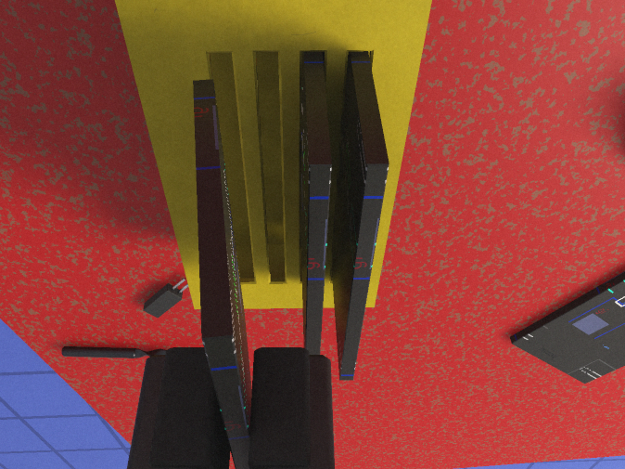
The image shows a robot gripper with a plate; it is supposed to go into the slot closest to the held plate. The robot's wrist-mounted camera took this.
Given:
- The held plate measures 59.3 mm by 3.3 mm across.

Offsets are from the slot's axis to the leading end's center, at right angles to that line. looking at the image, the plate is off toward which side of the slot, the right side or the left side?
the left side
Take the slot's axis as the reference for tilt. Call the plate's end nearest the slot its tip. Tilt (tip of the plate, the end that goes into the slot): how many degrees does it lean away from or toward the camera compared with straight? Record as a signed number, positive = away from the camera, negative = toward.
2°
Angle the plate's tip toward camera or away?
toward
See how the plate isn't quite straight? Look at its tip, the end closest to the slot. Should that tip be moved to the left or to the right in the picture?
Right
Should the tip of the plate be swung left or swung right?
It should be swung right.
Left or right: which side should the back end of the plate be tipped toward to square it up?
Left
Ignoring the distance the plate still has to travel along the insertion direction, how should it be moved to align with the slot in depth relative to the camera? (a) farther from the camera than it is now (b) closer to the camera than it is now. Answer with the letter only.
a
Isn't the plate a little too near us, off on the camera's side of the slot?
Yes
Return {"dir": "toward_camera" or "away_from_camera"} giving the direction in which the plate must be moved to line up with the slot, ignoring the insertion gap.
{"dir": "away_from_camera"}
